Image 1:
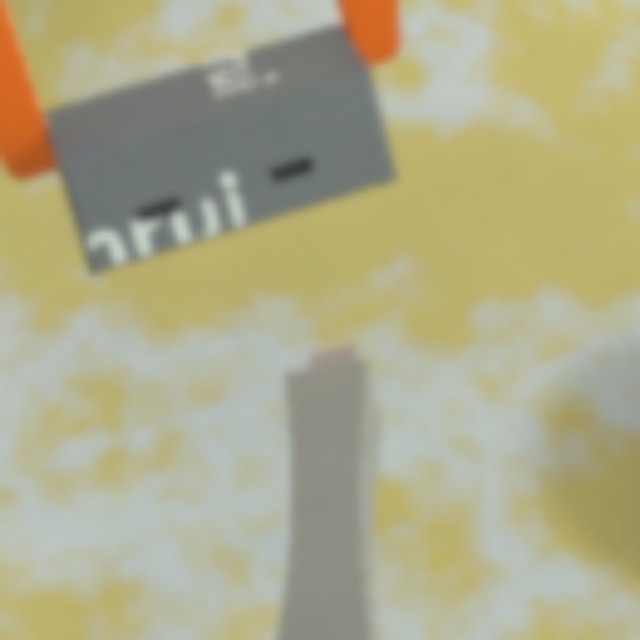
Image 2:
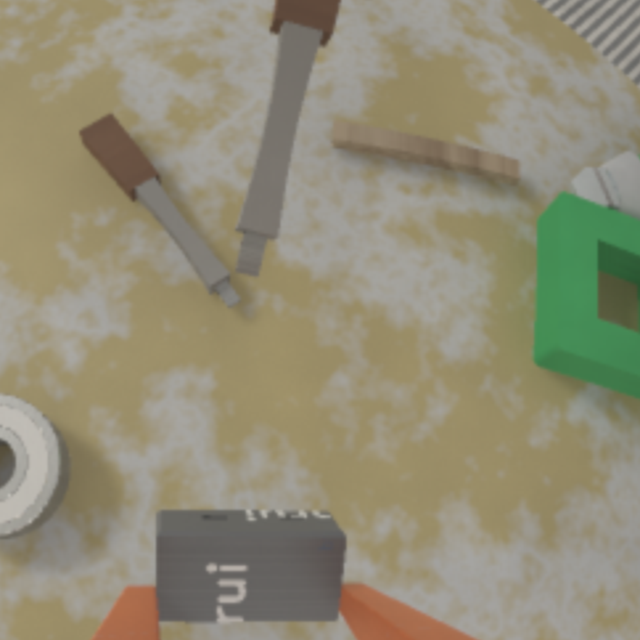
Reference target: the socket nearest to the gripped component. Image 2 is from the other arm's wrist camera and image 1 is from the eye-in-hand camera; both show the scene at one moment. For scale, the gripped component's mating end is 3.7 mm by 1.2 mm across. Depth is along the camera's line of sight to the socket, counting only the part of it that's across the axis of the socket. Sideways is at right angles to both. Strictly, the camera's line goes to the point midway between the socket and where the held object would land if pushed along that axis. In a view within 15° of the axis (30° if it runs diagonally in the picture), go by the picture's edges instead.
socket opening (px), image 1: (292, 170)
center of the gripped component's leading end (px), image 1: (333, 355)
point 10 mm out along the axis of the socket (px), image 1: (311, 208)
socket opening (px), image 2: (215, 517)
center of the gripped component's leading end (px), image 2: (246, 274)
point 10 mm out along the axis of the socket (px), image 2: (216, 460)
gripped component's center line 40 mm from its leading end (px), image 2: (297, 45)
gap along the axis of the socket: 40 mm
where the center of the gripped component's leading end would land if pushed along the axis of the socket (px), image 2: (239, 519)
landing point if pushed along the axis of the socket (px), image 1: (249, 173)

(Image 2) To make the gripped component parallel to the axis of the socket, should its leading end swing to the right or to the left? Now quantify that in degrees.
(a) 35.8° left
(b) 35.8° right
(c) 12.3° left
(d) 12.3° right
d

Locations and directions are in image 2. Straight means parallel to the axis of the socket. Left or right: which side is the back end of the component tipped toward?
Right

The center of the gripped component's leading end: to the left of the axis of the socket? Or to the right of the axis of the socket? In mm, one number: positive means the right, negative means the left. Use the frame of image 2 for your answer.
4

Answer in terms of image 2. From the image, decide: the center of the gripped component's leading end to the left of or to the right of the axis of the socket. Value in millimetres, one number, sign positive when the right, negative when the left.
4

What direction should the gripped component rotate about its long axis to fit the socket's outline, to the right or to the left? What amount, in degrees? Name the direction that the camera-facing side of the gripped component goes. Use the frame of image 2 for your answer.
Hard to tell from this view: probably between 27.0° left and 6.0° right. A closer look or another angle would help.

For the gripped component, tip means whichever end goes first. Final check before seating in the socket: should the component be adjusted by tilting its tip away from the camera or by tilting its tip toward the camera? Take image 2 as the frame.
It should be adjusted by tilting its tip 2.5° away from the camera.

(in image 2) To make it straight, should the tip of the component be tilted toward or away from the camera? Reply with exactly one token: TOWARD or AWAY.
AWAY
